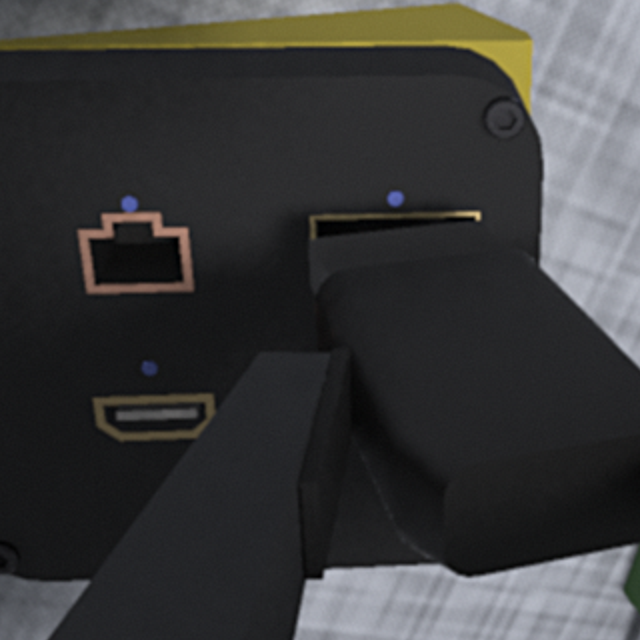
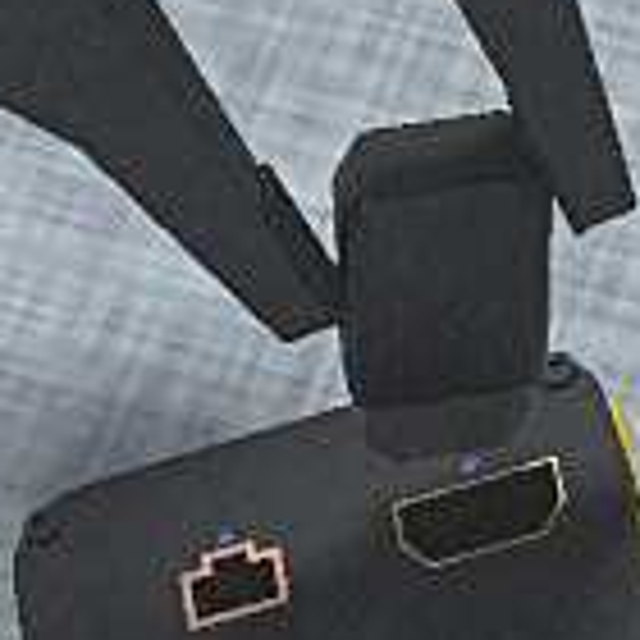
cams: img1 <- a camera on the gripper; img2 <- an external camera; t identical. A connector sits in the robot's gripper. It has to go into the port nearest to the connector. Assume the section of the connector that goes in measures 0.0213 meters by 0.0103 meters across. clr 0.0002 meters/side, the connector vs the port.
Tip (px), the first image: [396, 267]
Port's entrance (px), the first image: [396, 254]
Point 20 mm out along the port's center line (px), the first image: [401, 318]
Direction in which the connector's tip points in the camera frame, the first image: [-0.32, -0.41, 0.86]
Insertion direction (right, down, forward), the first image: [-0.08, -0.43, 0.90]
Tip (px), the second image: [444, 425]
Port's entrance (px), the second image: [481, 515]
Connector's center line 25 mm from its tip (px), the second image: [443, 303]
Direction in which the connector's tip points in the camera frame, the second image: [0.10, 0.54, 0.84]
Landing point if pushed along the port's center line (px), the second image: [471, 489]
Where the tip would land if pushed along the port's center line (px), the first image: [392, 222]
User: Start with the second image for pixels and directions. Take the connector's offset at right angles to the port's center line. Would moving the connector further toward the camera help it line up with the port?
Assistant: Yes
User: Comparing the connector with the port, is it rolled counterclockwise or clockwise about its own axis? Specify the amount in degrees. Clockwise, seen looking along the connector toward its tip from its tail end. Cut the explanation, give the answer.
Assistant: 0 degrees
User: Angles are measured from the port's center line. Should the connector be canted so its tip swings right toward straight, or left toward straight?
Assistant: Right
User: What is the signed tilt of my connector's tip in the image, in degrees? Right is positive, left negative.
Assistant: -13°
